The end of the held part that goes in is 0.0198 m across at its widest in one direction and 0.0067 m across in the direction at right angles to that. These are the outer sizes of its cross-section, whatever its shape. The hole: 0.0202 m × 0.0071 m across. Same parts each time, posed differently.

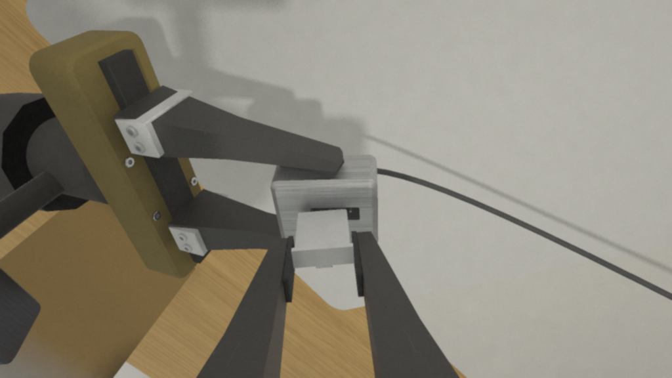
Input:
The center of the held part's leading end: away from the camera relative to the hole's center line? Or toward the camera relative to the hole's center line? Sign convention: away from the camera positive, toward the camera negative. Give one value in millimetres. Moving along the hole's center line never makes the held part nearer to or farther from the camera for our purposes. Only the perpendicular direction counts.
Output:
1

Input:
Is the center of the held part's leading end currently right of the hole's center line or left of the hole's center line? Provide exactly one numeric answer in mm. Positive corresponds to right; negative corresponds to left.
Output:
-5

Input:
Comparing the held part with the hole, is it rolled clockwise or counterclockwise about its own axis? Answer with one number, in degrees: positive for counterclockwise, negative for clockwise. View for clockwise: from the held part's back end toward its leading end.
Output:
0

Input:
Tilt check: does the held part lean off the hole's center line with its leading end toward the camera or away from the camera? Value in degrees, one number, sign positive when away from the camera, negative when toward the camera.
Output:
13

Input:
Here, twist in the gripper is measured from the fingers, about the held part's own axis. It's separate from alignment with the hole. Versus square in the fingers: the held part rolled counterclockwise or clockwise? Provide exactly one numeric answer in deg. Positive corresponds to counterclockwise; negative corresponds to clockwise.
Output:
0

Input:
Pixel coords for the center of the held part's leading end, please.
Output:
x=322, y=217

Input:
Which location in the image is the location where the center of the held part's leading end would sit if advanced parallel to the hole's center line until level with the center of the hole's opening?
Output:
x=323, y=214

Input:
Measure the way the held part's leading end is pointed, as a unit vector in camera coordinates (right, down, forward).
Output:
[-0.03, -0.44, 0.90]

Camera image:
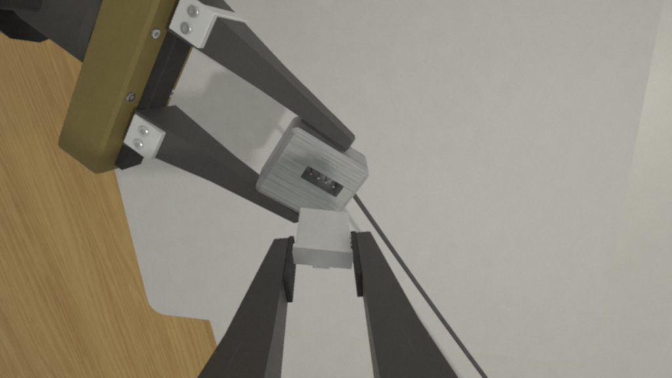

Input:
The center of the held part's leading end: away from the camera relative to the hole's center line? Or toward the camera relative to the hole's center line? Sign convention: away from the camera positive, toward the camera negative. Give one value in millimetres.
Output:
1

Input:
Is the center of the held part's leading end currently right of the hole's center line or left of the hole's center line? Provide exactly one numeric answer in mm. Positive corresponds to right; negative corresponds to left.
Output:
1

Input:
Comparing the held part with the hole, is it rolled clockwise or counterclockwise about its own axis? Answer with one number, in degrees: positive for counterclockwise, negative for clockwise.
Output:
26

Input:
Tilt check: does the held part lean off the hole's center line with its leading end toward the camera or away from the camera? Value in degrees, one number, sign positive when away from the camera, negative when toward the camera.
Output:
0

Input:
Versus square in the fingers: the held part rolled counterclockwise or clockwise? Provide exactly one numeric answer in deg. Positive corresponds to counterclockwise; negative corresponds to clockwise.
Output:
-11

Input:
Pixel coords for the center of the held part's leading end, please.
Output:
x=323, y=216

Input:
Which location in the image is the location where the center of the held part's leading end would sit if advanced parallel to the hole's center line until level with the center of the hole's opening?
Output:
x=324, y=184

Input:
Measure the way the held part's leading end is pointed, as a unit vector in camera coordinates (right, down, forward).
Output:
[-0.01, -0.46, 0.89]

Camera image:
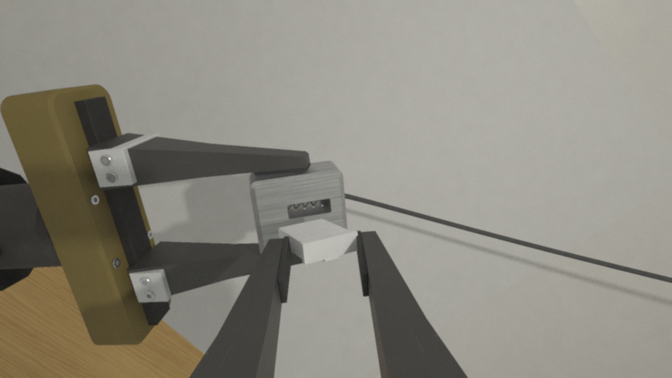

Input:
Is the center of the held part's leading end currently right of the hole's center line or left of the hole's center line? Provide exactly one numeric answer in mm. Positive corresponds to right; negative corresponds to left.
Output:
-7

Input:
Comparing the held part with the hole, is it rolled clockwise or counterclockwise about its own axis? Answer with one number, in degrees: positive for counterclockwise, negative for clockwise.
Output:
-3

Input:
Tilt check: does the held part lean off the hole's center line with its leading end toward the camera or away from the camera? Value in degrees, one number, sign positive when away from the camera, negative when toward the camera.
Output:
5

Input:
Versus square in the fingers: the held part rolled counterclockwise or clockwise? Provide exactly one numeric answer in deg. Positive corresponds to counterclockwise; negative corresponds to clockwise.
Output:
1

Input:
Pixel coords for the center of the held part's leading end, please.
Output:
x=301, y=230

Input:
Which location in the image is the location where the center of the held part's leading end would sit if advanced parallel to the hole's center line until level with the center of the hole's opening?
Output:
x=295, y=211

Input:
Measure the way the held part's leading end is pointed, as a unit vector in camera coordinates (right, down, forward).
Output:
[-0.46, -0.12, 0.88]

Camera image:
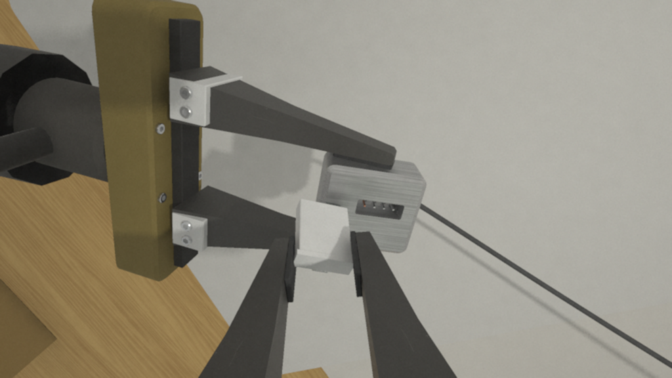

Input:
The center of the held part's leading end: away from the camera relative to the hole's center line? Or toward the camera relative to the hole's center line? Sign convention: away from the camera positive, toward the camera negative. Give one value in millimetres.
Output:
-9

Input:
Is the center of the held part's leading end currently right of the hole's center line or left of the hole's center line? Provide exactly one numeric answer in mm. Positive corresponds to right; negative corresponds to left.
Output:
-23

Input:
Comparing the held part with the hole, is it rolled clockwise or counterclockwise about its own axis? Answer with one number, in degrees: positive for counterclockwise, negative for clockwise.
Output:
-8

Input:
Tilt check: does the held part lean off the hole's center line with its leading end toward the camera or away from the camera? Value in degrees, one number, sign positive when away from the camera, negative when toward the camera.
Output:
-17

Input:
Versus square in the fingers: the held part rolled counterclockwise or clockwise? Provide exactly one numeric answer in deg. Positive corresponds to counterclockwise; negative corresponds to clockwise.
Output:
-22

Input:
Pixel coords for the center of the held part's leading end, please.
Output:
x=321, y=208

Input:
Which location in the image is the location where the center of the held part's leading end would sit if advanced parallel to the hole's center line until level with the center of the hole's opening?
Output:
x=321, y=202

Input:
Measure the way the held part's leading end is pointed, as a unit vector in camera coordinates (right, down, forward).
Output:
[-0.05, -0.68, 0.73]

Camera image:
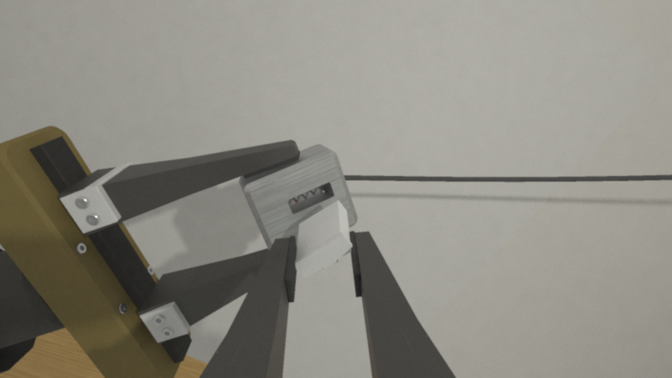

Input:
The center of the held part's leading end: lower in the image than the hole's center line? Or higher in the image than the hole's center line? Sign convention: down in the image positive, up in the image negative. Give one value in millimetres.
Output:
5

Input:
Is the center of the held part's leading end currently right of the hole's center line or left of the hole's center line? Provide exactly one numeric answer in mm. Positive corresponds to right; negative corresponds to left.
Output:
1

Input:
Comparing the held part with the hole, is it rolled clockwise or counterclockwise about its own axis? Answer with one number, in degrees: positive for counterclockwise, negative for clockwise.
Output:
17

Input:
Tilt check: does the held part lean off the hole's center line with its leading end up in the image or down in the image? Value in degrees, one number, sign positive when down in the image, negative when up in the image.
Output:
-10

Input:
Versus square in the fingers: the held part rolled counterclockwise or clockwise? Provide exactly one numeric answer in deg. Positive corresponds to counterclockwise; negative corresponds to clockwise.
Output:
30

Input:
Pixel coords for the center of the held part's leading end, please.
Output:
x=322, y=217

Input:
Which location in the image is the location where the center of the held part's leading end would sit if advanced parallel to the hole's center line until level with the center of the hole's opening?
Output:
x=314, y=208

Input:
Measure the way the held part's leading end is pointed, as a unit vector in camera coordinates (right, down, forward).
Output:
[-0.03, -0.44, 0.90]

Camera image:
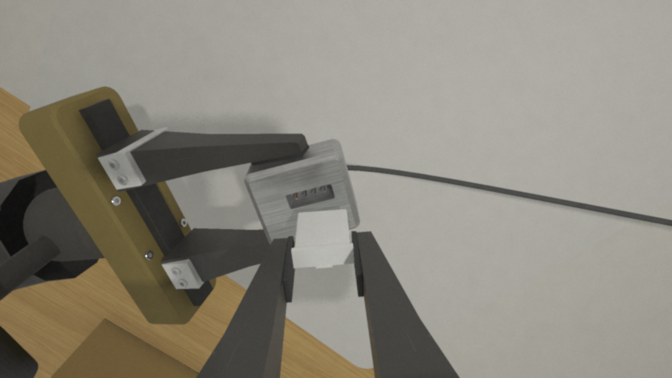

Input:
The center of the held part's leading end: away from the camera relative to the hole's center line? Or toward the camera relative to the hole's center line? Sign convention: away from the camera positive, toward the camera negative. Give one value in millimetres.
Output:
4

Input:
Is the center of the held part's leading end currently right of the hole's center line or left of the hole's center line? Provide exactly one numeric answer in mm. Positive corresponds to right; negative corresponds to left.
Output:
5

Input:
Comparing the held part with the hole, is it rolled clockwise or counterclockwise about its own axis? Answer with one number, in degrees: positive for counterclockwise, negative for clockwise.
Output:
-11

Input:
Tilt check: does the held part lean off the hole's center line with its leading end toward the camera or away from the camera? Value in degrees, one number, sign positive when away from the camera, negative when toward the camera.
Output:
0

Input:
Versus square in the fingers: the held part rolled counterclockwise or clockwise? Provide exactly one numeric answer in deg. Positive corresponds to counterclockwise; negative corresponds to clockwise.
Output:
0

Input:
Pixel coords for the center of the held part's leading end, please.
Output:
x=322, y=217

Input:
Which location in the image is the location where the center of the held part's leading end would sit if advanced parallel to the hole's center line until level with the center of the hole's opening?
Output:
x=322, y=205

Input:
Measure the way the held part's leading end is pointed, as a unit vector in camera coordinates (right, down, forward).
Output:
[-0.03, -0.44, 0.90]
